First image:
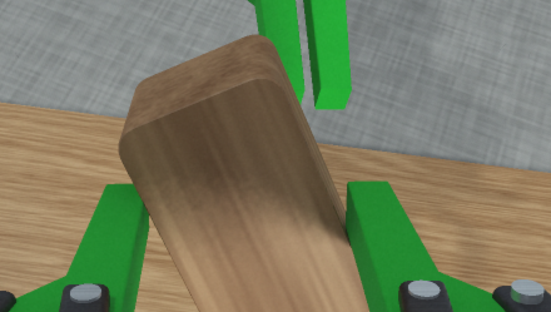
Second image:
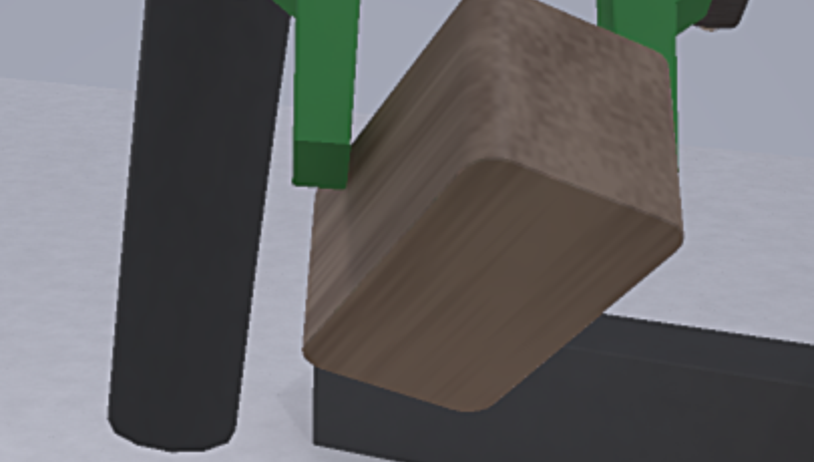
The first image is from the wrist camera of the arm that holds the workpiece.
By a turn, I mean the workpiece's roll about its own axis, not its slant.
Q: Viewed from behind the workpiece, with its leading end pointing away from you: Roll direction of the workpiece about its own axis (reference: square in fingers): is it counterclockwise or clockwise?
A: counterclockwise

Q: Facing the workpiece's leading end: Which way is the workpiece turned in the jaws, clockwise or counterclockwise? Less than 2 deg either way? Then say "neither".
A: clockwise

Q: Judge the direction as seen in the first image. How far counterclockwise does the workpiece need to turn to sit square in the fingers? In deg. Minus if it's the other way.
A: -22.8
